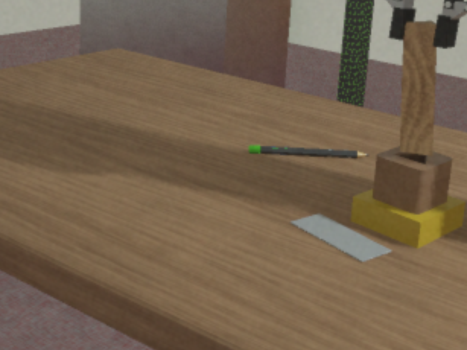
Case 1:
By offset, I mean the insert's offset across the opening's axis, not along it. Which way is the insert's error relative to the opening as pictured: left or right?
Right
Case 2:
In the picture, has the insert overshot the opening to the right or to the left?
It has overshot to the right.
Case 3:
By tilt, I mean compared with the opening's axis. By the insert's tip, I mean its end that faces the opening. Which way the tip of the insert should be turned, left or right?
It should be turned to the left.
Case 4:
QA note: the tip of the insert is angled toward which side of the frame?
Right
